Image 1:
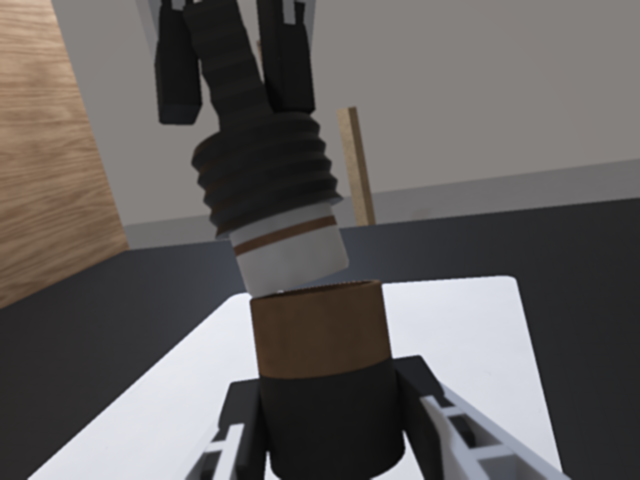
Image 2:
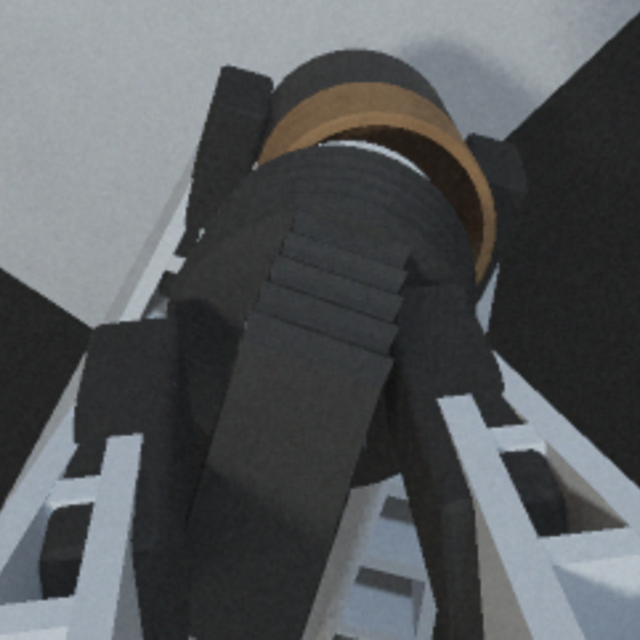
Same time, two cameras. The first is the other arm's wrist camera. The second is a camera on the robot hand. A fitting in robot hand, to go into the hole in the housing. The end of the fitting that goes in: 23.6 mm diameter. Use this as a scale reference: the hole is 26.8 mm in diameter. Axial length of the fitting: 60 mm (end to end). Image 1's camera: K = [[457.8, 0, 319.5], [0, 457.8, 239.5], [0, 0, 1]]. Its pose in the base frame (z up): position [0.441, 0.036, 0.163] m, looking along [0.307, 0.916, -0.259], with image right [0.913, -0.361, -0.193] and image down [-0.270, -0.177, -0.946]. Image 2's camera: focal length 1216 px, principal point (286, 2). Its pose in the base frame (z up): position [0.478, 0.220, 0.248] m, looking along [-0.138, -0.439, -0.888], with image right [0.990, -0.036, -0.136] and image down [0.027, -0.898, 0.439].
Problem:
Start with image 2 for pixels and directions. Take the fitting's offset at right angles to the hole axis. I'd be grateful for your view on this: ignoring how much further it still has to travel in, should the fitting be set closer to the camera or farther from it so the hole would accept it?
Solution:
farther
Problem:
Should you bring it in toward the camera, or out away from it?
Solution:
Out away from it
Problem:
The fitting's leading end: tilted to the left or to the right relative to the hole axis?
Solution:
right
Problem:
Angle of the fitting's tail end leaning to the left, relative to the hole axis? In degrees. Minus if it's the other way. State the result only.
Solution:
9.6
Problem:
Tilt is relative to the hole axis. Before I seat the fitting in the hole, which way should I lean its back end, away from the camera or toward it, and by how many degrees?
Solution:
Away from the camera, by 3.5 degrees.
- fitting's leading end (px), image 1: (300, 281)
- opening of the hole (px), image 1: (315, 289)
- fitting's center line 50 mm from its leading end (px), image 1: (232, 70)
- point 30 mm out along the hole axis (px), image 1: (297, 158)
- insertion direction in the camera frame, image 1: [0.14, 0.99, -0.05]
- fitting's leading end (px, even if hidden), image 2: (351, 232)
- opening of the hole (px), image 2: (375, 230)
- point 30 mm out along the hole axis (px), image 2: (402, 339)
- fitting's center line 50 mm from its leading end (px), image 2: (287, 440)
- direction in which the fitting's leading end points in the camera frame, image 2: [0.16, -0.15, 0.98]
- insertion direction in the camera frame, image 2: [-0.02, -0.18, 0.98]
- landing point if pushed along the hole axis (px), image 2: (350, 226)
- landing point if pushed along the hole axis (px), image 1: (301, 291)
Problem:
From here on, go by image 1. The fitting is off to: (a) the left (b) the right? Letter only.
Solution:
a
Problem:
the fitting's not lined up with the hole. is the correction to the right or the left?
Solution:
to the right
